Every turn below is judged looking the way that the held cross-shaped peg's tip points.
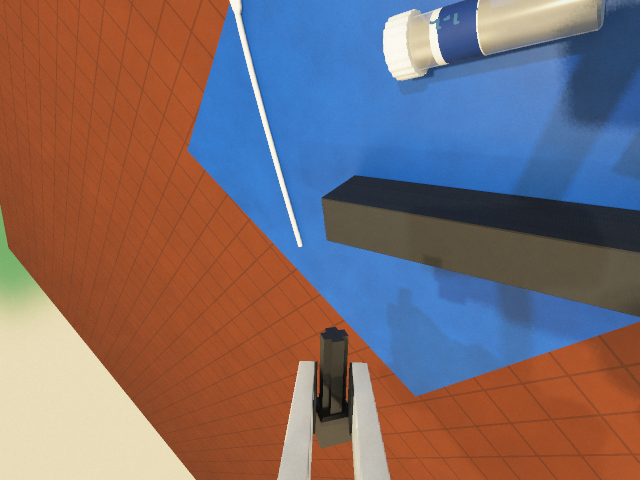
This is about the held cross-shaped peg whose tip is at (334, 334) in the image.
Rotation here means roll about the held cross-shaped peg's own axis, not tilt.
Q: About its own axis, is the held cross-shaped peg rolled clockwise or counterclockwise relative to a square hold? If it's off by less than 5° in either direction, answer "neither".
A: clockwise
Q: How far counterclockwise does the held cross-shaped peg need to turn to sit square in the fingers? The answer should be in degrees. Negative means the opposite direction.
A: 19
